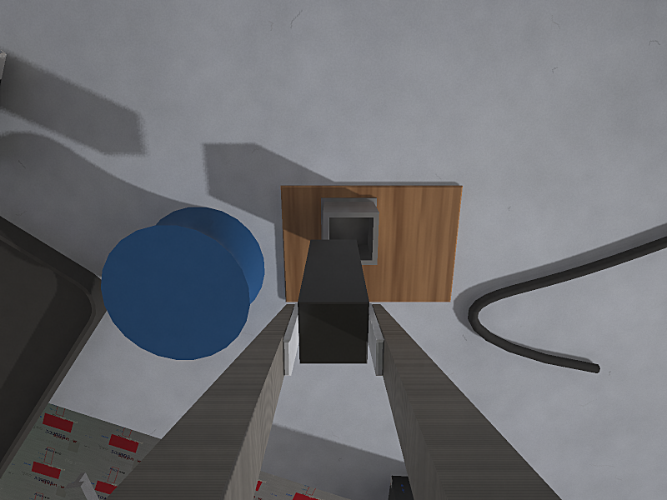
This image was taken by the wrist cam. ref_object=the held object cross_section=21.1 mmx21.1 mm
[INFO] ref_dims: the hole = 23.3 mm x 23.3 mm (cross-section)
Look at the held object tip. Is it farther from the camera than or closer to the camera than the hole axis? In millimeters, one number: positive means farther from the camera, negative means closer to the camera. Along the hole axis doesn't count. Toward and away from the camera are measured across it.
3
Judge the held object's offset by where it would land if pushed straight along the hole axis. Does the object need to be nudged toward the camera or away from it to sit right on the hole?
Toward it
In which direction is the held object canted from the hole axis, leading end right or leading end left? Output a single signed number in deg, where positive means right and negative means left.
0
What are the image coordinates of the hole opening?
(350,239)
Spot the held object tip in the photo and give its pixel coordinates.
(333,260)
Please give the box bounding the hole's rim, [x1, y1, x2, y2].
[328, 217, 373, 260]
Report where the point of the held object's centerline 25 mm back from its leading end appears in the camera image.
(333,281)
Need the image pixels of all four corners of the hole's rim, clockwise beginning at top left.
(328,217), (373,217), (372,260), (328,260)
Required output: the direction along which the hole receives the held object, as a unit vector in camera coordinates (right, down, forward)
[0.00, -0.31, 0.95]
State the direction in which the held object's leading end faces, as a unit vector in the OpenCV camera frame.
[0.00, -0.31, 0.95]
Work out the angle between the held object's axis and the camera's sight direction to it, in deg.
20
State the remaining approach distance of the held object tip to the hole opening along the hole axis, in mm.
23 mm
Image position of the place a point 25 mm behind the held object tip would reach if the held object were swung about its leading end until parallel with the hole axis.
(333,281)
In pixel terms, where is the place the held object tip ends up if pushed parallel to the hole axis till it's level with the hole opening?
(333,246)
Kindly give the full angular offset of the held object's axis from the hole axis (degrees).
0
